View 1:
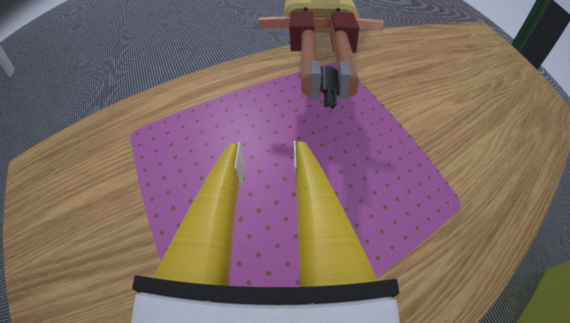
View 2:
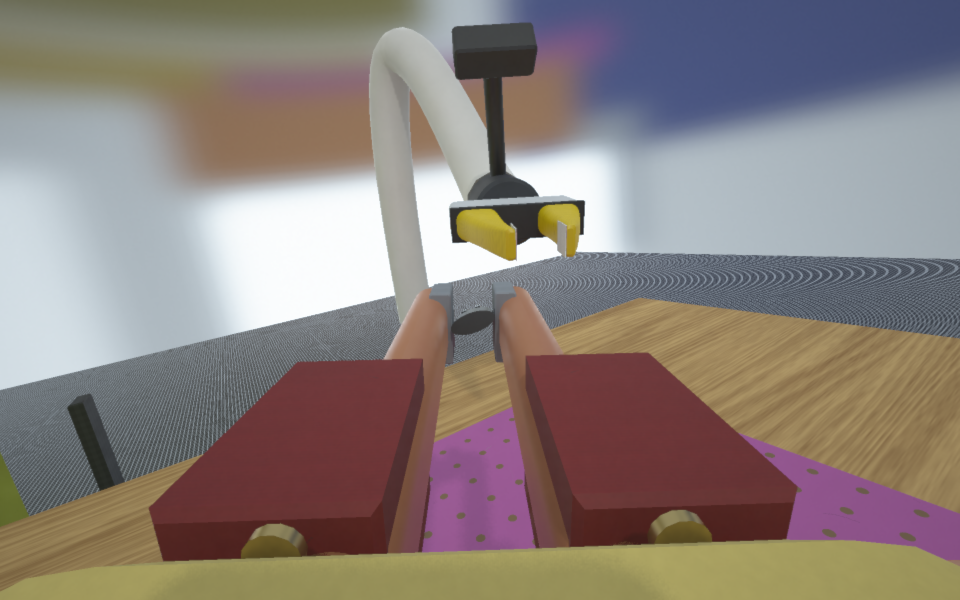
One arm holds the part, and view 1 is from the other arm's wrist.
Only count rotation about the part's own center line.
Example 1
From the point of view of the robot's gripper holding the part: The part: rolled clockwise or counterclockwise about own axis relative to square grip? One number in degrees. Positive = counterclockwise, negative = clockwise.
18

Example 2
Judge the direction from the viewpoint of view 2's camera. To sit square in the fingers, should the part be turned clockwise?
Yes

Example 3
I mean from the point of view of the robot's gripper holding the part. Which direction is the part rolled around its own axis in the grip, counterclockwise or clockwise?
Counterclockwise

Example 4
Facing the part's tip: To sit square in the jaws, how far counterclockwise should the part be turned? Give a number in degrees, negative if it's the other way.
18
